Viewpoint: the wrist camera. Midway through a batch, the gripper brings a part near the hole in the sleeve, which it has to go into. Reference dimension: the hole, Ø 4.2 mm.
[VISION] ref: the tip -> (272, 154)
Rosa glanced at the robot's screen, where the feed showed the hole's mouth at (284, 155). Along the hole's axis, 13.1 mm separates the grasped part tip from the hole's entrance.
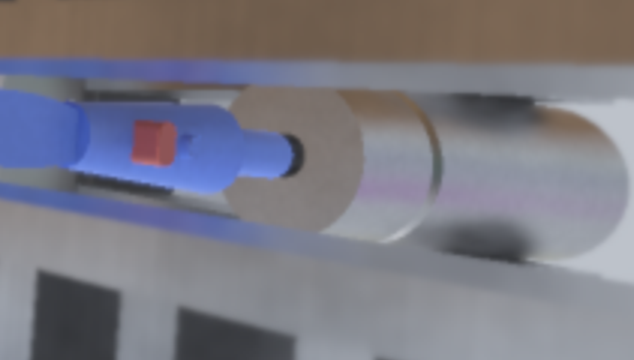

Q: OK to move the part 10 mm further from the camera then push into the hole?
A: Yes. It's already straight, so go ahead.
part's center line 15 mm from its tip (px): (120, 139)
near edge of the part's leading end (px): (293, 157)
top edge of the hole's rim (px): (286, 132)
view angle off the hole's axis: 42°
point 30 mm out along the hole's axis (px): (9, 126)
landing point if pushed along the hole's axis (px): (396, 168)
